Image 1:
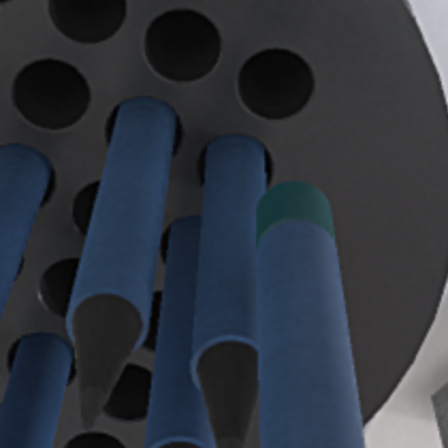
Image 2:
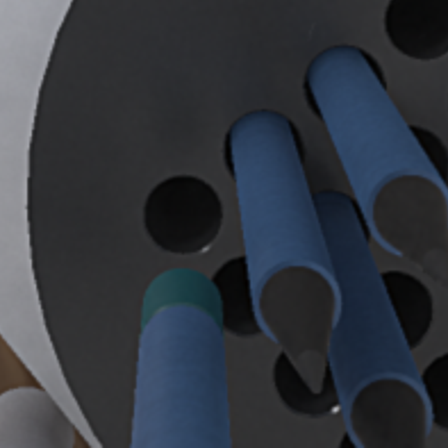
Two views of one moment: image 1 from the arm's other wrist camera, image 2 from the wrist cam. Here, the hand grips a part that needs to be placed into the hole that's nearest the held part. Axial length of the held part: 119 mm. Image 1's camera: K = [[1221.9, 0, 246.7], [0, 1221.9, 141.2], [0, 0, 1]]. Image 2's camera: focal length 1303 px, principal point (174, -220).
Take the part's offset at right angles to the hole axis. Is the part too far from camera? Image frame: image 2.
No
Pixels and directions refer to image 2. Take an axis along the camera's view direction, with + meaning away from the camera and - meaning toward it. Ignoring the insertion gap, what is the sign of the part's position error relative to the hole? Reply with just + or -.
-
